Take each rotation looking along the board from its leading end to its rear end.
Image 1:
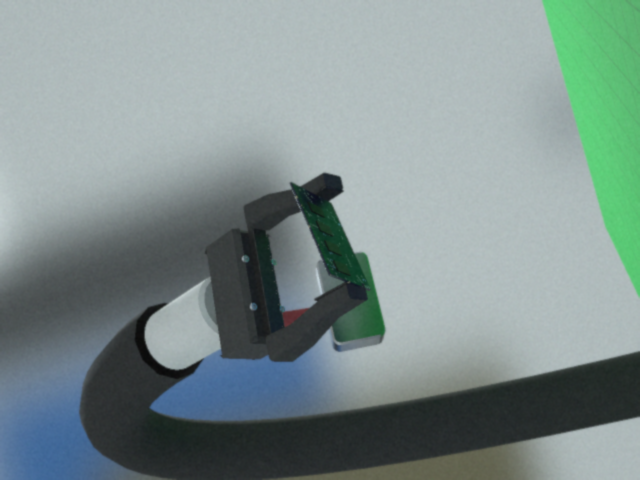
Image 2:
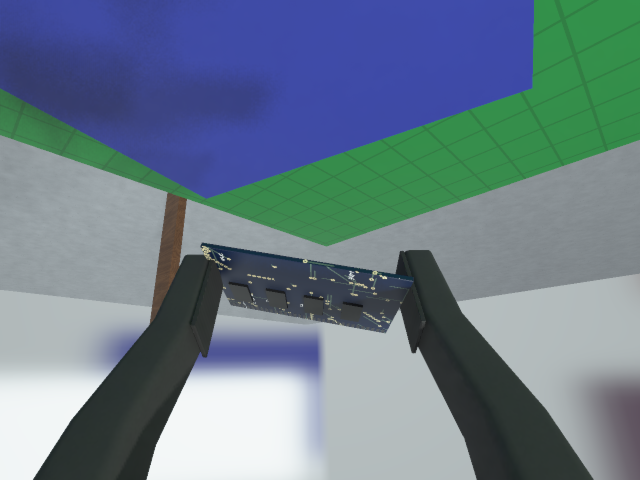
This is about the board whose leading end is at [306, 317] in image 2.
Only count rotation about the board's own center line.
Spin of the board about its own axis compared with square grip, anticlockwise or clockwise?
anticlockwise
